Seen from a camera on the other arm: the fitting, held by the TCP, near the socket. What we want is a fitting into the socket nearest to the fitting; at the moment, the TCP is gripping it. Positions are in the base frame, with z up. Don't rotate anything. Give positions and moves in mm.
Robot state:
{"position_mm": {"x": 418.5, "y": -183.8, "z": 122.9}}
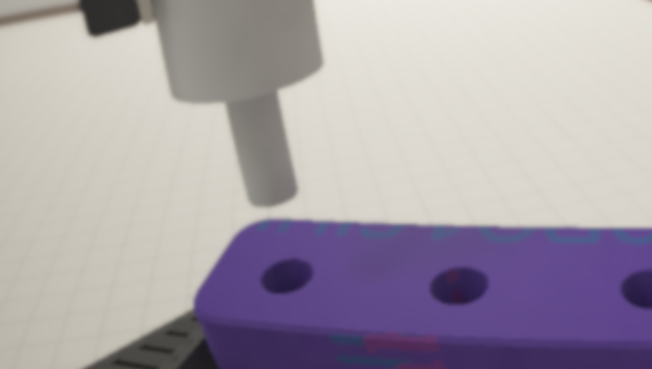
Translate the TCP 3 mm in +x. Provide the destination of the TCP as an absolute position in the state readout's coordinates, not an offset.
{"x": 421.5, "y": -183.8, "z": 122.9}
